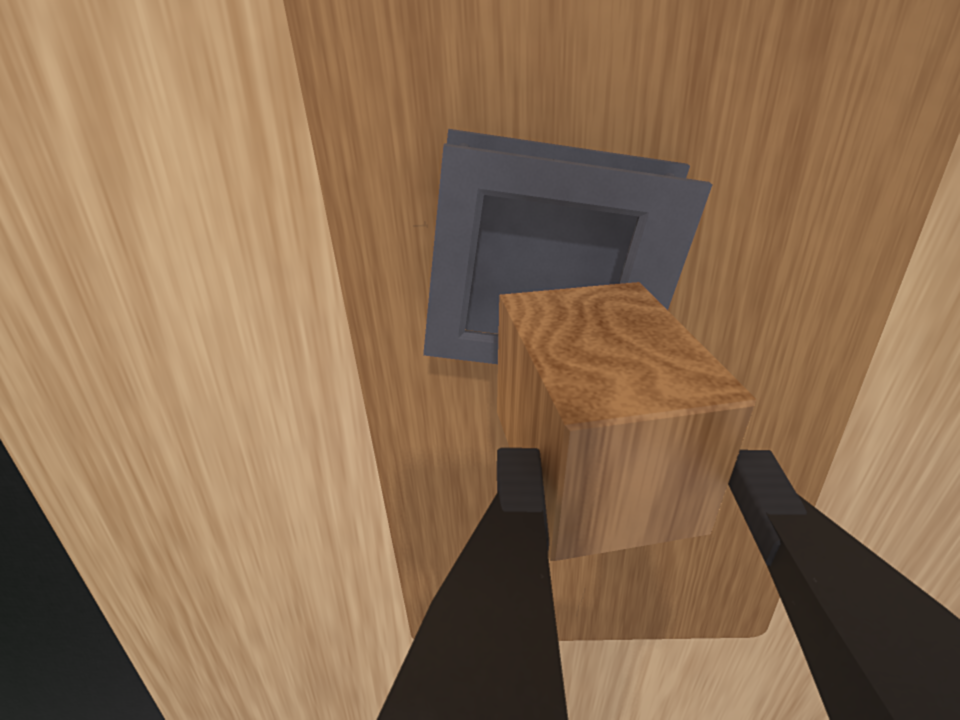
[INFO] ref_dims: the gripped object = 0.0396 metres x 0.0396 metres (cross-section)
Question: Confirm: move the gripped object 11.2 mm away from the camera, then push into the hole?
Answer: Not yet. That move goes the wrong way. Swing the gripped object's back end 11° left and 4° towards the camera, pivoting on its leading end. Turn it 8° clockwise, as seen from its back end. Move the gripped object 11.2 mm towards the camera. Then slide it straight in.
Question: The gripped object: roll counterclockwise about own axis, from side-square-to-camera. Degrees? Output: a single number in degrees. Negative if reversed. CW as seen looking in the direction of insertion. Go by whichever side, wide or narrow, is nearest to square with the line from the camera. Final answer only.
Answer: -30
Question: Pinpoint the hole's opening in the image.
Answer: (547, 279)
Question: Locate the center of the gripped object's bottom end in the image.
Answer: (563, 348)
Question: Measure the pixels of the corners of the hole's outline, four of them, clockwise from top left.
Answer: (483, 196), (640, 218), (601, 351), (464, 334)
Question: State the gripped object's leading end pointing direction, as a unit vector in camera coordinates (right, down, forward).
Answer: [-0.20, -0.54, 0.82]
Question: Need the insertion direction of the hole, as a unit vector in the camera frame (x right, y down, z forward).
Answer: [0.01, -0.54, 0.84]
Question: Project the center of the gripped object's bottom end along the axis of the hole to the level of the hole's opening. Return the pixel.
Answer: (555, 310)
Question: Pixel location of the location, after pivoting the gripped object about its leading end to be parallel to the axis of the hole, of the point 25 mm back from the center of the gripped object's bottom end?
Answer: (575, 400)
